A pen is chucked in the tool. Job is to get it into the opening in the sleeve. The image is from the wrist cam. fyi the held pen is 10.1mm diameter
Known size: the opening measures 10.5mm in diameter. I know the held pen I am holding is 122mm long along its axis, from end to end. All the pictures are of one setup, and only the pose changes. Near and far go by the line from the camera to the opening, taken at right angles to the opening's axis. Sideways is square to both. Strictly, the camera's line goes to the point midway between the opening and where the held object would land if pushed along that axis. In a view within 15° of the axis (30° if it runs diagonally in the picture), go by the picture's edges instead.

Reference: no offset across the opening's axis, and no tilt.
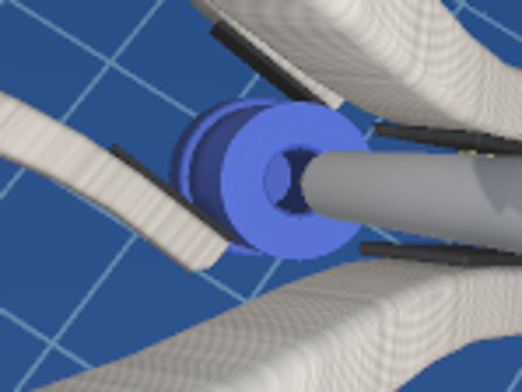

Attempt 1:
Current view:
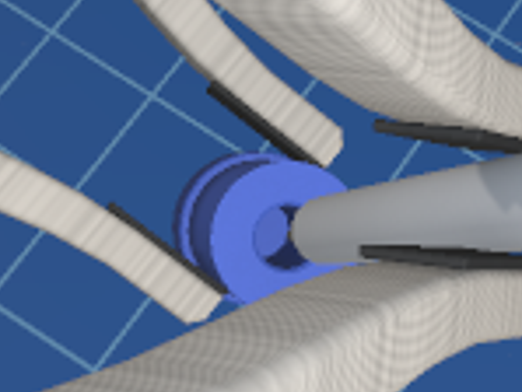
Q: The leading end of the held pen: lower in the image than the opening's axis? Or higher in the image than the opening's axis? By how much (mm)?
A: 0.9 mm higher

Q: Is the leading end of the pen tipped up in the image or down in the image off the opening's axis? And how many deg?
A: 5° down

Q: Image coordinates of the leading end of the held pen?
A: (289, 235)

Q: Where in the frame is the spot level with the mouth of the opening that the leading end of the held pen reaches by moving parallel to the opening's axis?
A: (276, 231)

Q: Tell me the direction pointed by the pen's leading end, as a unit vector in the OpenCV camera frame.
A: [-0.43, 0.12, 0.90]

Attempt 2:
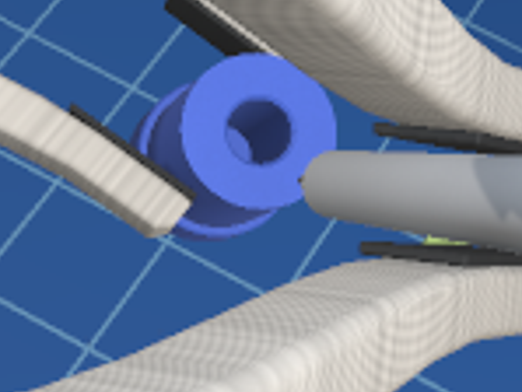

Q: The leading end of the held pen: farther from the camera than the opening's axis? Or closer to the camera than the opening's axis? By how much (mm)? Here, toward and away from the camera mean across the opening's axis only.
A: 1.1 mm farther

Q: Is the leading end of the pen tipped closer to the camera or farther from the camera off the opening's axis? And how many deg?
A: 6° farther

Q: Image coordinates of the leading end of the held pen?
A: (301, 180)

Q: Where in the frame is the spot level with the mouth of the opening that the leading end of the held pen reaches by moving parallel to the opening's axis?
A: (297, 182)

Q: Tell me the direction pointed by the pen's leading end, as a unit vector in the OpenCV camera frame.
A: [-0.41, 0.02, 0.91]

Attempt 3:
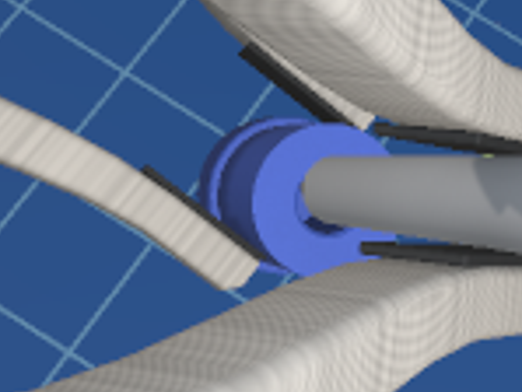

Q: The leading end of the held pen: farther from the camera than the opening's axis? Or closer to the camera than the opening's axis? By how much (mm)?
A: 5.5 mm closer

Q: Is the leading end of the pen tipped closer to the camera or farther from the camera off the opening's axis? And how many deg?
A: 0°

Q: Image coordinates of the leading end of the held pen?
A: (301, 187)

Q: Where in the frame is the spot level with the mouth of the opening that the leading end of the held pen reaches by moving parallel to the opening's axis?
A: (298, 186)

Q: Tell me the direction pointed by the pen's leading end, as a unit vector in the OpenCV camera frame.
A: [-0.41, 0.03, 0.91]

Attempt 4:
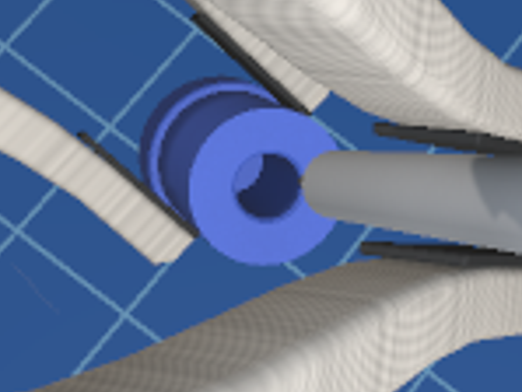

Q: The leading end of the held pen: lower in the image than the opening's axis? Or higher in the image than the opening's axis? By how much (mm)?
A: 0.8 mm higher

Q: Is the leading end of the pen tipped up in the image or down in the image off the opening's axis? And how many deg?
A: 7° down

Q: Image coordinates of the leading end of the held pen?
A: (301, 180)

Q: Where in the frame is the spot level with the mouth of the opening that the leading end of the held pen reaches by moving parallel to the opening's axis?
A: (299, 179)

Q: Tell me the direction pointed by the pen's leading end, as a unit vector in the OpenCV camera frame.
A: [-0.41, 0.02, 0.91]

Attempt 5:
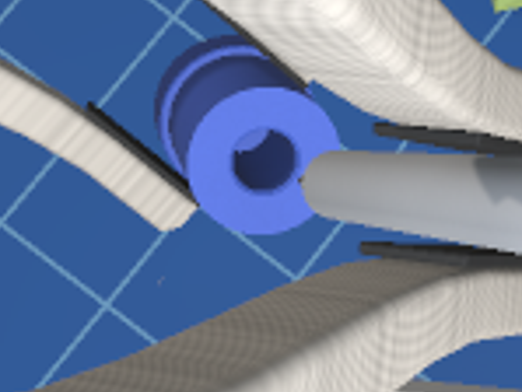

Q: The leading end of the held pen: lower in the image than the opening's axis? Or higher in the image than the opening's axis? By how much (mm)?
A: 0.7 mm lower

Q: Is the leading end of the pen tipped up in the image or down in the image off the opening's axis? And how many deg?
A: 14° down

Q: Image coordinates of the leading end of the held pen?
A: (301, 180)

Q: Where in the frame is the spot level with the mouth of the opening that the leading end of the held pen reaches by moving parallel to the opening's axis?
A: (289, 163)

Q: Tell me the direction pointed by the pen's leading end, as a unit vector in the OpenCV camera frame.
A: [-0.41, 0.02, 0.91]

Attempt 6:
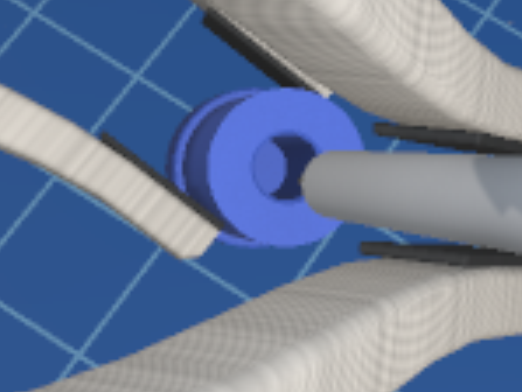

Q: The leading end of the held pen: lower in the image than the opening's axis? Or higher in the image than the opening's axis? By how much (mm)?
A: 2.2 mm lower

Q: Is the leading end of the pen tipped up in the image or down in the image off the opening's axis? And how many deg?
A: 1° up

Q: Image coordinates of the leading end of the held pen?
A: (301, 180)

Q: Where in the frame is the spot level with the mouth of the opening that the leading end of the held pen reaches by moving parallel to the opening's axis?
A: (300, 180)

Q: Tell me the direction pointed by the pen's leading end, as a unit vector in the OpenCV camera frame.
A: [-0.41, 0.02, 0.91]

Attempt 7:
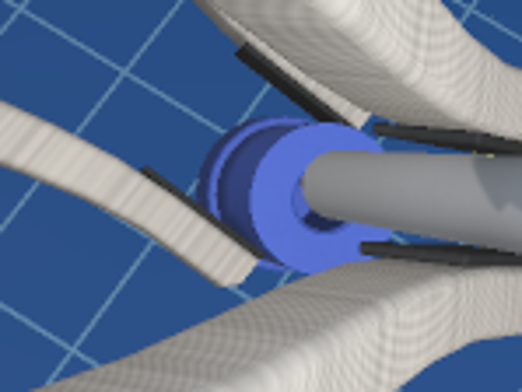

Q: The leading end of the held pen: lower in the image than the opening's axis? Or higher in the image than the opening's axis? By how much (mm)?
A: 3.3 mm higher

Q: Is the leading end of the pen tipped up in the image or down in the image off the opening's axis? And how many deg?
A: 0°

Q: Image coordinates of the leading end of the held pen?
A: (301, 180)

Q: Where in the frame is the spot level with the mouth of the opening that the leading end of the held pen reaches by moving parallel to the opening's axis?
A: (291, 179)

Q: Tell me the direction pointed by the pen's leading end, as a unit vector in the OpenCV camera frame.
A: [-0.41, 0.02, 0.91]
